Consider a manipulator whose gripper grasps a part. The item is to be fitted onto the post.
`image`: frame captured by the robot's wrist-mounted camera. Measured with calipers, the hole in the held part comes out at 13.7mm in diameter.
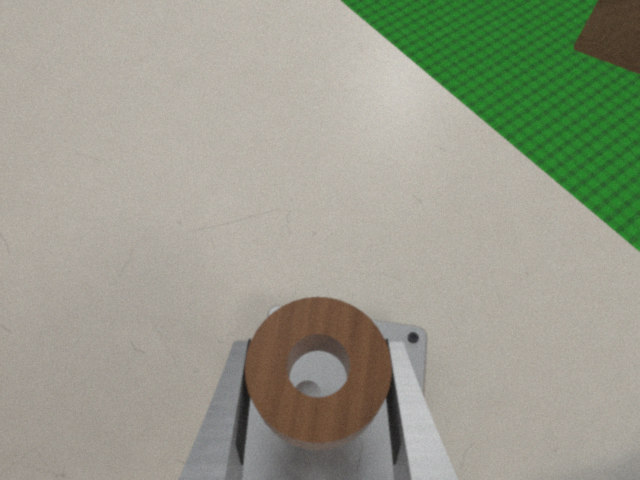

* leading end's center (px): (318, 379)
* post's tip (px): (307, 394)
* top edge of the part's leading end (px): (318, 316)
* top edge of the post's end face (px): (307, 380)
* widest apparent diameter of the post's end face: 28 px
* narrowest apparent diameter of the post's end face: 27 px
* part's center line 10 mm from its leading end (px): (318, 368)
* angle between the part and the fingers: 72 degrees
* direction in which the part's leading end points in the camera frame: [0.00, 0.48, 0.88]
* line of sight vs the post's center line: 12 degrees
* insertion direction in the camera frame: [0.00, 0.49, 0.87]
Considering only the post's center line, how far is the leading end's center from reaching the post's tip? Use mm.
Hard to tell from nearly end-on: probably 0 to 15 mm. A side view would help.
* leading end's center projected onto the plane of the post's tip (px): (318, 389)
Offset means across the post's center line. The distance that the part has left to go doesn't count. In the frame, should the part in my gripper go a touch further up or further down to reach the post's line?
down
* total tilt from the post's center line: 0 degrees
